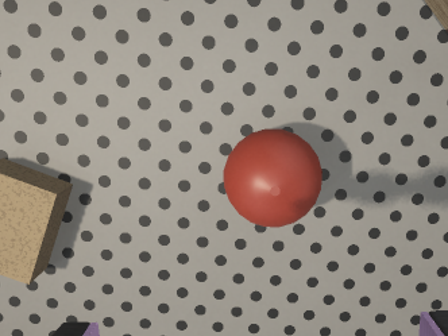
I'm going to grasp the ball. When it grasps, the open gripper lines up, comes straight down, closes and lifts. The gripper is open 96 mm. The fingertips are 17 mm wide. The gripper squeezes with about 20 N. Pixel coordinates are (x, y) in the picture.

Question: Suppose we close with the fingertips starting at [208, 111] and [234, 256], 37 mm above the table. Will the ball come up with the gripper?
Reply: No.
